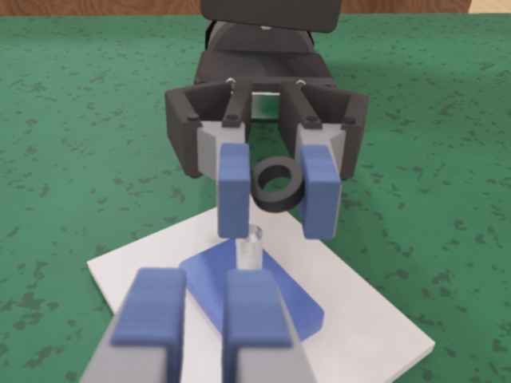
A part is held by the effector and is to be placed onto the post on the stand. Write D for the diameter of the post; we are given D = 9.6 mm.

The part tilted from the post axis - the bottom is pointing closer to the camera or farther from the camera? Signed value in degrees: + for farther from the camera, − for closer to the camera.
15

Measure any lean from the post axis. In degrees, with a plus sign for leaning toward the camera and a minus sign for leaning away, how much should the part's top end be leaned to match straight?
-15°

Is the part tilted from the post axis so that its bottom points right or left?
Right

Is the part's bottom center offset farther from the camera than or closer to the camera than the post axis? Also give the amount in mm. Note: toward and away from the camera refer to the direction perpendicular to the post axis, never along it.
Farther, 3 mm

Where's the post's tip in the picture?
(249, 229)

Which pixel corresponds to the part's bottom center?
(279, 190)

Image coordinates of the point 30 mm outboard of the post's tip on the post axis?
(250, 158)

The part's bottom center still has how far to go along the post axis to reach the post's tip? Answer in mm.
15 mm

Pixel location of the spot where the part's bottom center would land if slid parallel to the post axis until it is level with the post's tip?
(277, 224)

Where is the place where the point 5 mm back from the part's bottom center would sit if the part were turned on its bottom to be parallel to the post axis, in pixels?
(279, 178)

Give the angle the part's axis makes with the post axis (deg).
21 deg
